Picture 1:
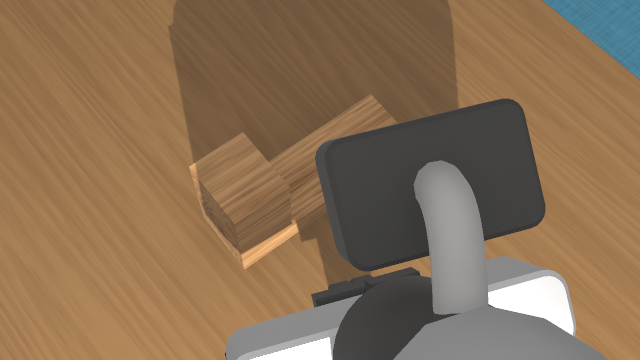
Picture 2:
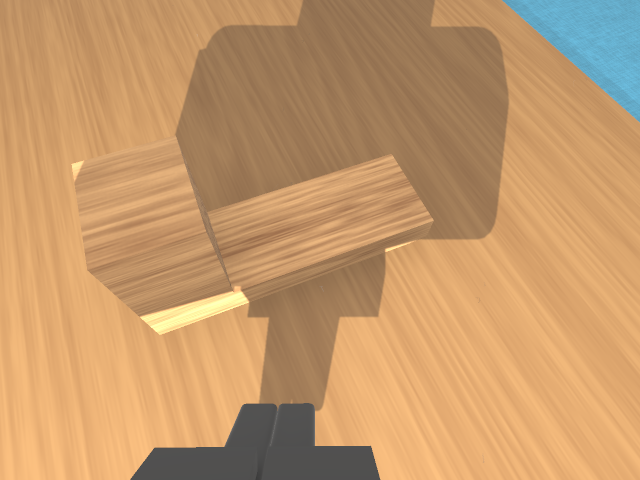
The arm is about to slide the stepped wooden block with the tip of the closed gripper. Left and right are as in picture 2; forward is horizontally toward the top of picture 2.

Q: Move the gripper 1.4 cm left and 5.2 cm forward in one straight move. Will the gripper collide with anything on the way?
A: Yes

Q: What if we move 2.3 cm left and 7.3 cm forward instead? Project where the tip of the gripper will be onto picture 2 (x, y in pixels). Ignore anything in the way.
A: (223, 217)

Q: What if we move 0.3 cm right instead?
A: (289, 441)

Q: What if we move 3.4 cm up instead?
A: (265, 430)
